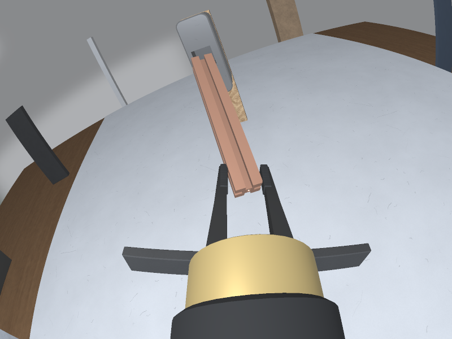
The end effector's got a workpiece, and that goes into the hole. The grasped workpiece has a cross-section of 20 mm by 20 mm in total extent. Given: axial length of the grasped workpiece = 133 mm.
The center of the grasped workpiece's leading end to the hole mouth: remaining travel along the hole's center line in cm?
Can't tell exactly from nearly end-on: about 0 to 2.6 cm. A look from the side would settle it.
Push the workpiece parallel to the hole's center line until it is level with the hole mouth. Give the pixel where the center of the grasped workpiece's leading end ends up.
(203, 57)
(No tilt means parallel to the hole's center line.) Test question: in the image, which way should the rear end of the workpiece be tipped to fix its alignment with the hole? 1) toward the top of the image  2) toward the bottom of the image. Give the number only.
1
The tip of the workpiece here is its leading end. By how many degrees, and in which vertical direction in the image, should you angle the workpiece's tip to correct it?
29° down
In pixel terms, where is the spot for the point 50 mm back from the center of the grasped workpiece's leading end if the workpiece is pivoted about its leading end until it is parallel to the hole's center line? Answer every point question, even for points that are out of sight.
(196, 77)
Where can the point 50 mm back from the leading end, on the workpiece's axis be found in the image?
(216, 100)
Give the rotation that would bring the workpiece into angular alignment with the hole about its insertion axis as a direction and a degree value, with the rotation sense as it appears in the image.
anticlockwise 13 deg
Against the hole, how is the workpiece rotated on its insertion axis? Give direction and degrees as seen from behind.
Clockwise 13°
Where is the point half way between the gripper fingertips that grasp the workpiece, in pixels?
(243, 168)
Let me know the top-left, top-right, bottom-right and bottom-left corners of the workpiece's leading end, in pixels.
(190, 57), (211, 53), (212, 67), (193, 72)
